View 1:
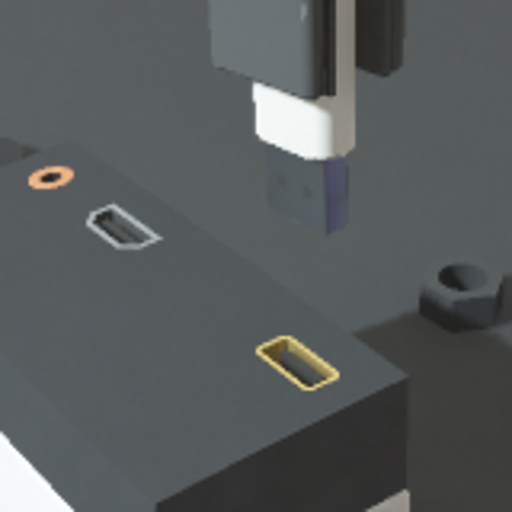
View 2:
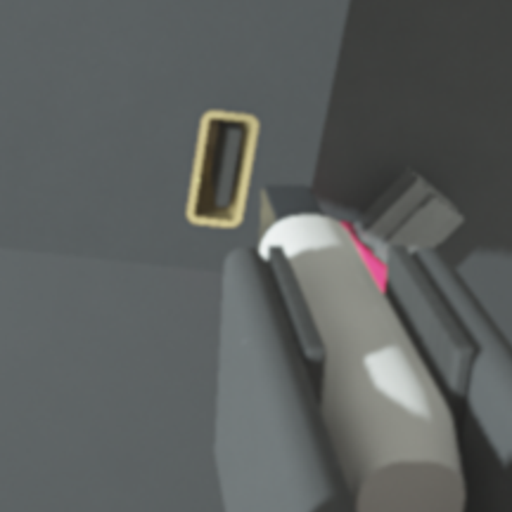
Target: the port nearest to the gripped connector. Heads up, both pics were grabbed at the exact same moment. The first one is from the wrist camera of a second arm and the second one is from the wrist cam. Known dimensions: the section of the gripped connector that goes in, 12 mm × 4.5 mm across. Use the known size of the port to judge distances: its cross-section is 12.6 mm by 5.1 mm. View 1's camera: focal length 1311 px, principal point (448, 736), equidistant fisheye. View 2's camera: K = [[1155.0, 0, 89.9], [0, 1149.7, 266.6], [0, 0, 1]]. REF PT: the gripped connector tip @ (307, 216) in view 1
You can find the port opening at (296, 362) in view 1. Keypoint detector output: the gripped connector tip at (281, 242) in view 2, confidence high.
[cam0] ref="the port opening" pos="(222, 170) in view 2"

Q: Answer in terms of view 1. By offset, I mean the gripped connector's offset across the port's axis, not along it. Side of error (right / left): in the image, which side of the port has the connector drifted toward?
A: Right
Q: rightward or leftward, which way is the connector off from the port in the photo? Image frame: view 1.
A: rightward
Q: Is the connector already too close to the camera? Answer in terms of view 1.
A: No
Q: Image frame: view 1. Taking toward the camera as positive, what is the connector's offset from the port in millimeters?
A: -3.2 mm
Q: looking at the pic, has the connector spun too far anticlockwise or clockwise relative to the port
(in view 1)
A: anticlockwise
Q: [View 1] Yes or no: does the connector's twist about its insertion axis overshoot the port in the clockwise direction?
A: No
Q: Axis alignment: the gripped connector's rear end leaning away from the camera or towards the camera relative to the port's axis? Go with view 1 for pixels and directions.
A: away
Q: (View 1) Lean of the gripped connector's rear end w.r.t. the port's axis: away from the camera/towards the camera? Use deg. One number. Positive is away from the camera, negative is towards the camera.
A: 2
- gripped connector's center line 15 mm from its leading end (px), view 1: (305, 120)
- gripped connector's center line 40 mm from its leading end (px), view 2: (373, 467)
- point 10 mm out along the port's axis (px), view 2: (229, 201)
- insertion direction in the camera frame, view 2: [0.02, -0.42, 0.91]
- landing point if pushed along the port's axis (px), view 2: (256, 163)
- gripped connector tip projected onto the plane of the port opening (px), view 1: (312, 349)
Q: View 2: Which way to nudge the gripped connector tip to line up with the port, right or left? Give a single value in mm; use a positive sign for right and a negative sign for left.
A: -4.0
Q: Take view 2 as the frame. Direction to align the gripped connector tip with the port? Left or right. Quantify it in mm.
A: left, 4.0 mm
